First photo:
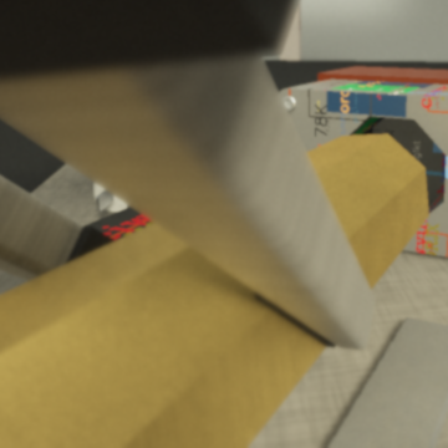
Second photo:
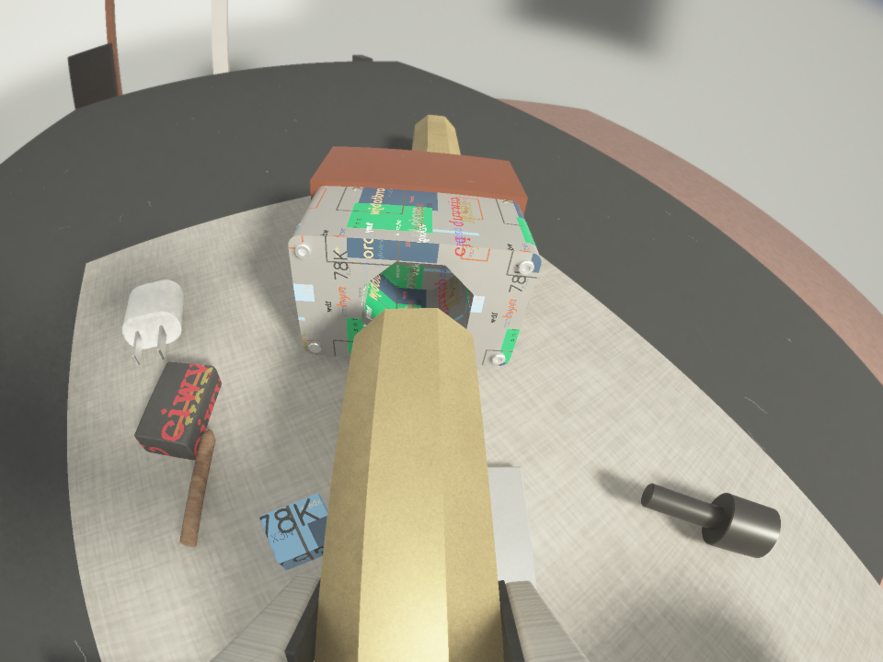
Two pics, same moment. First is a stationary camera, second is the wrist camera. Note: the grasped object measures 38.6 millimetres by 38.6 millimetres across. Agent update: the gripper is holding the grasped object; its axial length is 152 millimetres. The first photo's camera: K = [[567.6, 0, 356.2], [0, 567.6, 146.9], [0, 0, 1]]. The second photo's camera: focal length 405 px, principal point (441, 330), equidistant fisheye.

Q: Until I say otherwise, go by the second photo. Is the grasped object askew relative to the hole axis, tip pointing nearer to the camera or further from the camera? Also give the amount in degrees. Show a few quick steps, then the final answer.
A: Tip at (414, 349)
50 mm back along its center line: (411, 486)
If it were straight, that would be at (411, 486)
The difference has a component of 0.0 px nearer to the camera
At about 1.54 px/mm, that's 0.0 / 1.54 = 0.0 mm
Its tail end leans asin(0.0 / 50) = 0° that way
Answer: 0°
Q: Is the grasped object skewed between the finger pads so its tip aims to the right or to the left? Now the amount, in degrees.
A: 1° left
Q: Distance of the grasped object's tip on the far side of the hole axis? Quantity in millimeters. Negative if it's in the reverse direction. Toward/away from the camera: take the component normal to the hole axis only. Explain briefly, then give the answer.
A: The second photo: tip at (414, 349), hole at (416, 308)
The first photo: tip at (371, 191), hole at (390, 172)
Let g be the gap along the axis, d the offset away from the second photo's camera, and s the offset to the right in the second photo
s ≈ -0.2 mm
In the second photo it looks 13.9 mm out along the axis: 0.65 g + 0.76 d = 13.9
In the first photo it looks 1.0 mm across the axis (down is positive): 0.78 d + 0.63 s = 1.0
Solving: g = 19.7 mm, d = 1.4 mm
Answer: 1.4
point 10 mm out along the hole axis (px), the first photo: (381, 179)
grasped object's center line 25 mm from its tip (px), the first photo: (343, 213)
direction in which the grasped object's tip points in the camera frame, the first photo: [0.36, -0.20, 0.91]
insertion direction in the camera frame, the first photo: [0.36, -0.20, 0.91]
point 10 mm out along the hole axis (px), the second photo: (415, 327)
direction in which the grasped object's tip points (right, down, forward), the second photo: [-0.03, -0.69, 0.73]
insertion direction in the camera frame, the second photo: [-0.03, -0.69, 0.73]
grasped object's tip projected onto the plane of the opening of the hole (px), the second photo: (415, 311)
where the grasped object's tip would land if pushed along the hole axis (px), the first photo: (389, 176)
